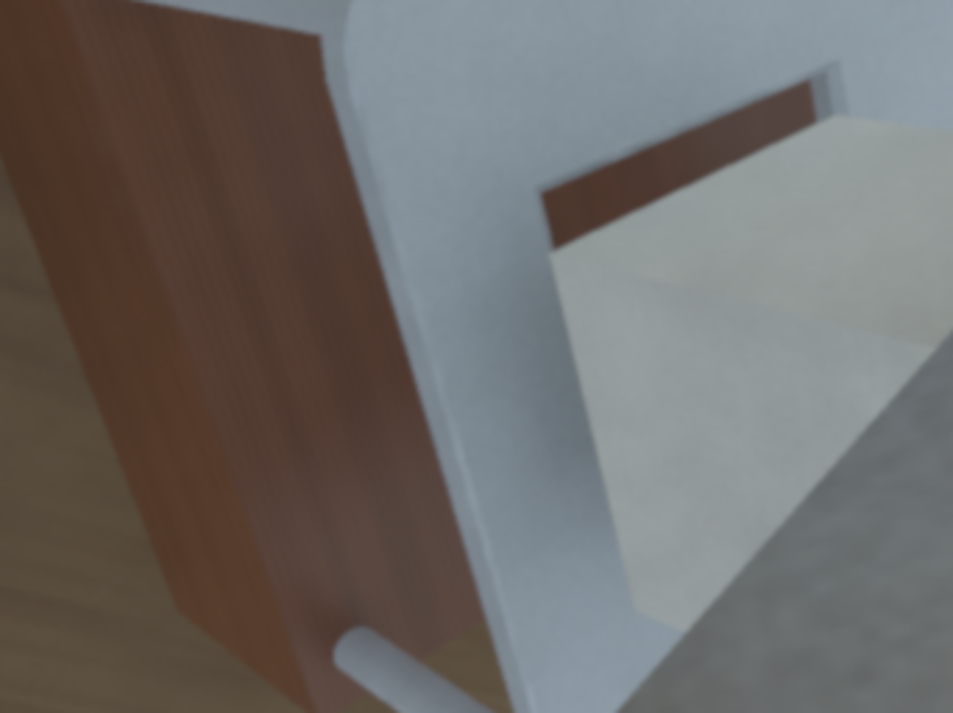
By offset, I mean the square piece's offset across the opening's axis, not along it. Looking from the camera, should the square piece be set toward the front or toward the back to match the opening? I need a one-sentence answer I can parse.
It should be set toward the back.

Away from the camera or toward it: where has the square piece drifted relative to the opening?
Toward it

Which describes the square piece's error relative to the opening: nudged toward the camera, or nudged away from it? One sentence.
It's nudged toward the camera.

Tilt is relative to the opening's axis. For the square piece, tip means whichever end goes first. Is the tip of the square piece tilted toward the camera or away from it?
toward

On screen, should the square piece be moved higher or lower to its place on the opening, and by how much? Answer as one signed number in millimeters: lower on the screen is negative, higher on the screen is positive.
+4.6 mm

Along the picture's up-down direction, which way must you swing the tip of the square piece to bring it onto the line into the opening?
Upward

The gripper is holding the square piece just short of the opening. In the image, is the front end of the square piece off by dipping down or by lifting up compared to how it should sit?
down
